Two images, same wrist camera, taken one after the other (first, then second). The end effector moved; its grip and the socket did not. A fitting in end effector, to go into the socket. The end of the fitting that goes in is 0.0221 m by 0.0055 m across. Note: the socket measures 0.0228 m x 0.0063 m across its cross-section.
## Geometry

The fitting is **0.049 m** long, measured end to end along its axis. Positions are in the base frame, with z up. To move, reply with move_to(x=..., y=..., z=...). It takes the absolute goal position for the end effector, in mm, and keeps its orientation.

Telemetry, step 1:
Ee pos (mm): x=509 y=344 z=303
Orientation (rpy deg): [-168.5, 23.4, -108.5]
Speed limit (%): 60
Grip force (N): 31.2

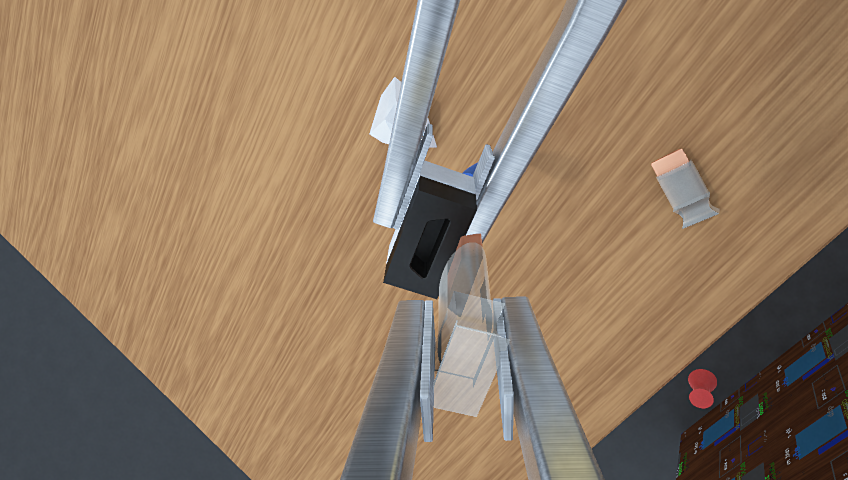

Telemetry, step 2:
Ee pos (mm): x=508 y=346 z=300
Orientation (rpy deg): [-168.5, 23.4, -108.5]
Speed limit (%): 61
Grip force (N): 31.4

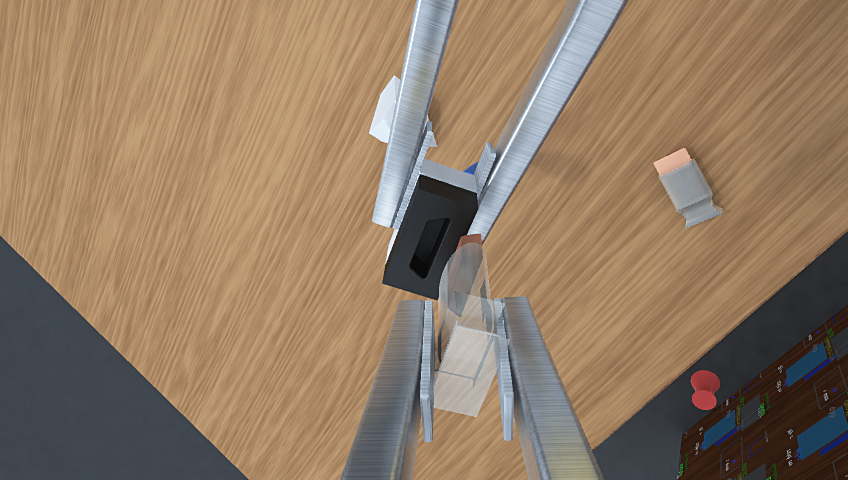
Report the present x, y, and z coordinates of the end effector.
x=508 y=346 z=300

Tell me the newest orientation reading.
[-168.5, 23.4, -108.5]

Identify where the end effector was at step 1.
x=509 y=344 z=303
